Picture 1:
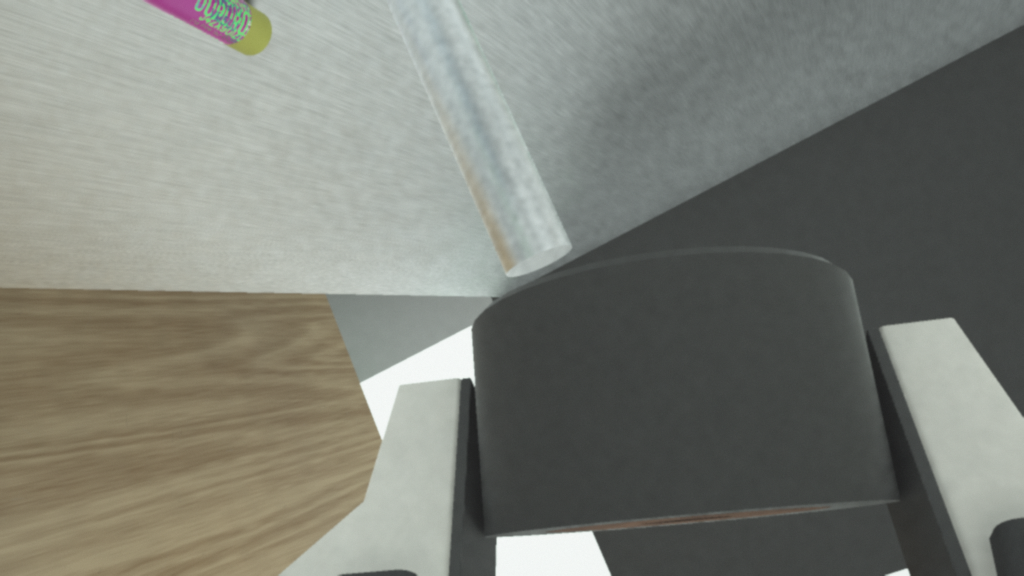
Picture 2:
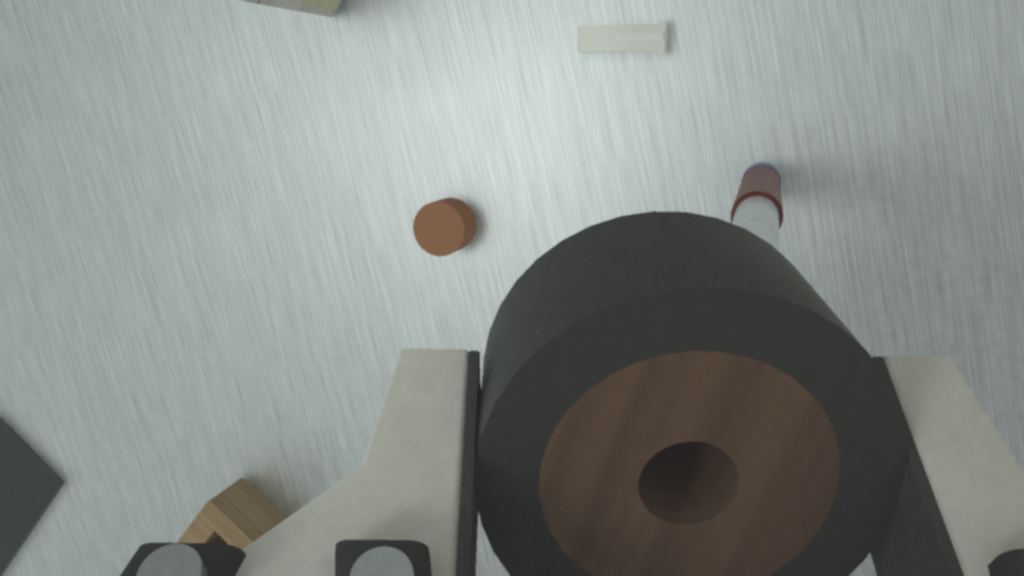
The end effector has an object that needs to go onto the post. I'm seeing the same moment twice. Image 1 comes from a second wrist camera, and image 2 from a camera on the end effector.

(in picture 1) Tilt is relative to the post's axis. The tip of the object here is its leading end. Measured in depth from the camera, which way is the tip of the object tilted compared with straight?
Away from the camera

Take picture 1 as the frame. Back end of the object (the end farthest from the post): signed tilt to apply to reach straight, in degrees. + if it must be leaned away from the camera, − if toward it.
9.7°

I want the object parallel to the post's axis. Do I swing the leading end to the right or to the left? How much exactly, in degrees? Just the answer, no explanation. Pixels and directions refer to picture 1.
Left, 17.0 deg

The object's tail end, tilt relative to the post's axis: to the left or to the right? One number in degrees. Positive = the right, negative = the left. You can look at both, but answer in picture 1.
-17.0

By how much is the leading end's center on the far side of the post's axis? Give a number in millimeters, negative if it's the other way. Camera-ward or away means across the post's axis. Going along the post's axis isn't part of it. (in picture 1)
-7

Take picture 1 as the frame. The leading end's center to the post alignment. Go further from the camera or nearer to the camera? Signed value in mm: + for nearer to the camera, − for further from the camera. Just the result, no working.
-7

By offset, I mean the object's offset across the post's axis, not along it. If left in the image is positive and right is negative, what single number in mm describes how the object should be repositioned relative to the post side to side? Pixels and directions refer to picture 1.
+9 mm

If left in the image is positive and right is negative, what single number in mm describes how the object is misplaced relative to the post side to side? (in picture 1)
-9 mm

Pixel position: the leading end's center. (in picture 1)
(655, 310)

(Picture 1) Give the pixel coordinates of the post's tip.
(539, 261)

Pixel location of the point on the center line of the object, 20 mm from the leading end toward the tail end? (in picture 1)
(684, 519)

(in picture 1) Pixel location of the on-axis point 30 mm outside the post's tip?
(654, 519)

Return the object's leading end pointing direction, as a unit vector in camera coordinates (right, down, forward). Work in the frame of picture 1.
[-0.08, -0.95, 0.31]

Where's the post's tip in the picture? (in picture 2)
(746, 293)

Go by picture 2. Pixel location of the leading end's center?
(652, 370)

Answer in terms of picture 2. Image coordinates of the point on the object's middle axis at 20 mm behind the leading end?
(688, 483)

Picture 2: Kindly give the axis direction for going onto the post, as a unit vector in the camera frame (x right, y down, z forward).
[0.29, -0.22, 0.93]

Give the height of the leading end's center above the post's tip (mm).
11 mm

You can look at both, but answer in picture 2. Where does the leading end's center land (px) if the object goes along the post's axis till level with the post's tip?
(664, 342)

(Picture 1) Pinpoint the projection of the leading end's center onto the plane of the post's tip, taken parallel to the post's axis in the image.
(609, 213)
